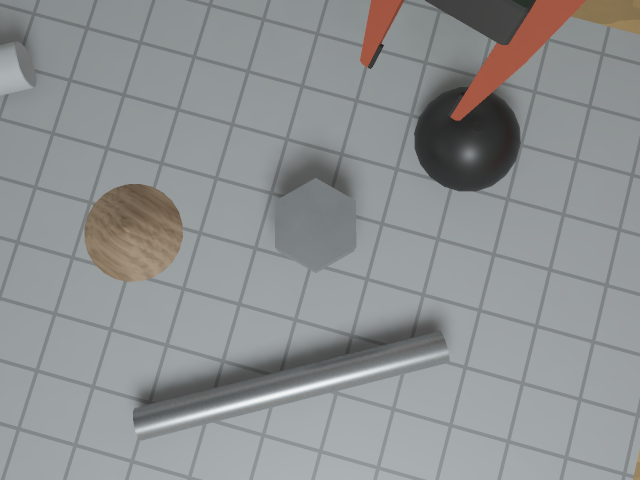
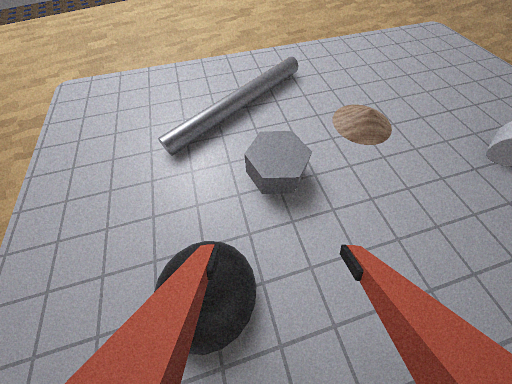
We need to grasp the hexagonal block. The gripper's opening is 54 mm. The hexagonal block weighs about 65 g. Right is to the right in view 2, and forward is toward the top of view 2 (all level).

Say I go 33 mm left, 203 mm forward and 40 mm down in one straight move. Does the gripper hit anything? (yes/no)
no
